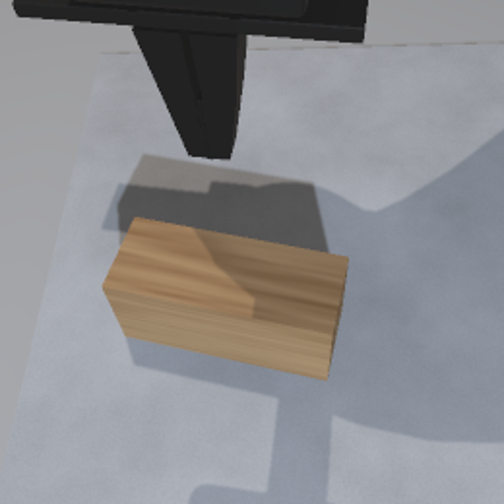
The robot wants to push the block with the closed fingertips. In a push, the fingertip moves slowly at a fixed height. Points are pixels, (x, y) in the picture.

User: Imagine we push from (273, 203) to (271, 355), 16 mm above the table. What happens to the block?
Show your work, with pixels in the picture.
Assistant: In the picture, it goes mostly down.
The center of mass is at (230, 298). Projected to the push's height, it's at (231, 302).
The push's line passes right of the center of mass.
Pushing down, right of the center of mass, turns it clockwise.
Answer: It slides, and turns clockwise by about 35° (seen from above).
